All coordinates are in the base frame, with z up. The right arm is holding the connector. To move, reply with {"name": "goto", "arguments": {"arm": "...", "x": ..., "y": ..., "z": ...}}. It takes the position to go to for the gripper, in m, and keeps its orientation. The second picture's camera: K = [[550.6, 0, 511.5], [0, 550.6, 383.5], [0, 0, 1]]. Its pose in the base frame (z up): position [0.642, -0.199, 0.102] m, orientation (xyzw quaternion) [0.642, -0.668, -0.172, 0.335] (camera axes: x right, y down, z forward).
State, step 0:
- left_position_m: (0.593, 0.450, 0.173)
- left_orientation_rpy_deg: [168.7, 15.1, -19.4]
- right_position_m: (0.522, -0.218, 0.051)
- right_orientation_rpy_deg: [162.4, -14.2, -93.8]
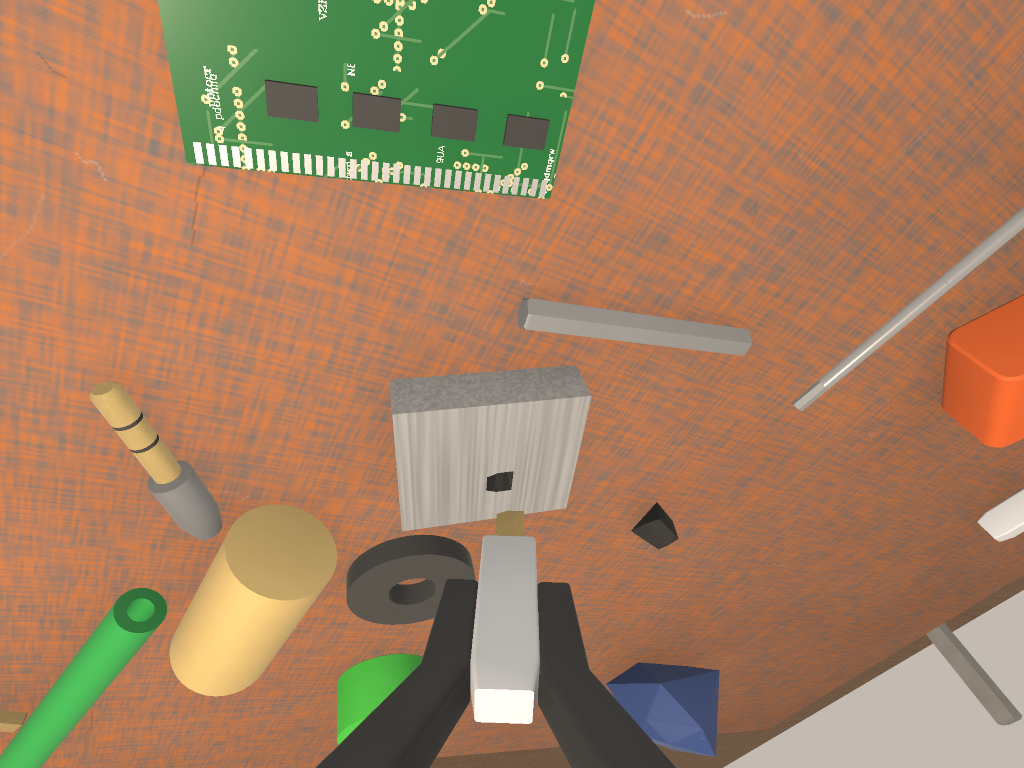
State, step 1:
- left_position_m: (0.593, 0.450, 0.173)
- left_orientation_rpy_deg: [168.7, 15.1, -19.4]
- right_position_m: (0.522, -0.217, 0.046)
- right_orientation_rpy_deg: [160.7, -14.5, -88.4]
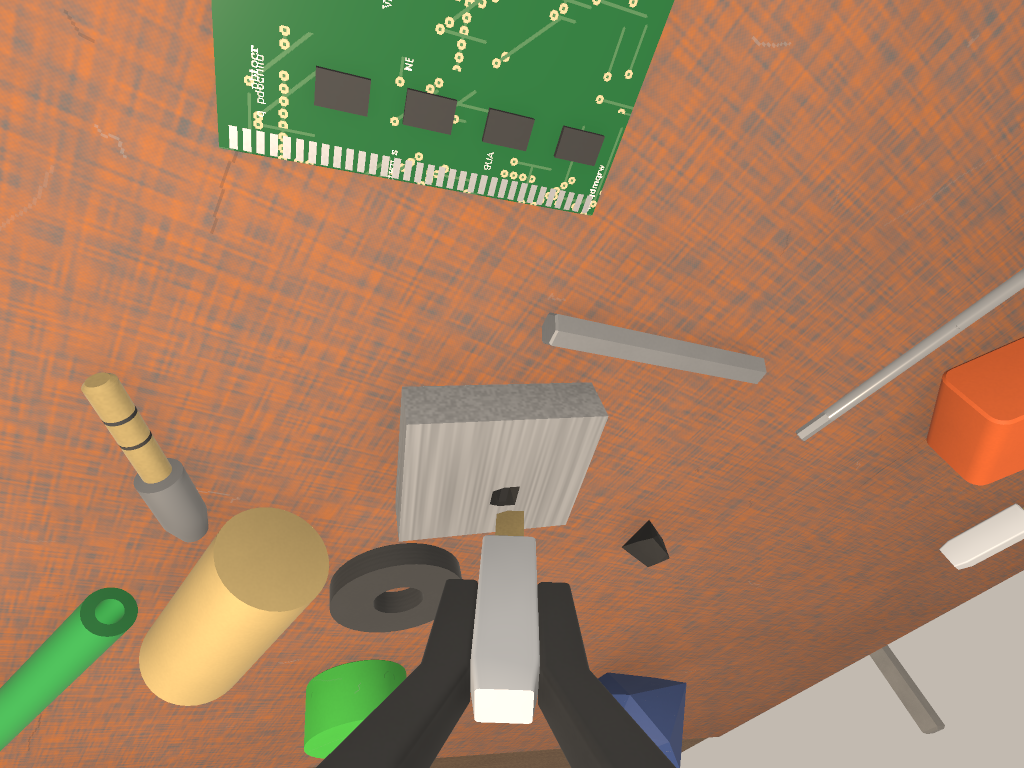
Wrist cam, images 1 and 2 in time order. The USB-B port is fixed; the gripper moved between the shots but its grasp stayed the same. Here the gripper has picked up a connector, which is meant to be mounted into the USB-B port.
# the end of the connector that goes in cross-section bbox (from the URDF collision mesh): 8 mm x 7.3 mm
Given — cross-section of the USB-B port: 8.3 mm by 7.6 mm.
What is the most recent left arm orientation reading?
[168.7, 15.1, -19.4]

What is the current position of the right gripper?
(0.522, -0.217, 0.046)

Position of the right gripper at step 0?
(0.522, -0.218, 0.051)

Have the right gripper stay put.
{"name": "goto", "arguments": {"arm": "right", "x": 0.522, "y": -0.217, "z": 0.046}}
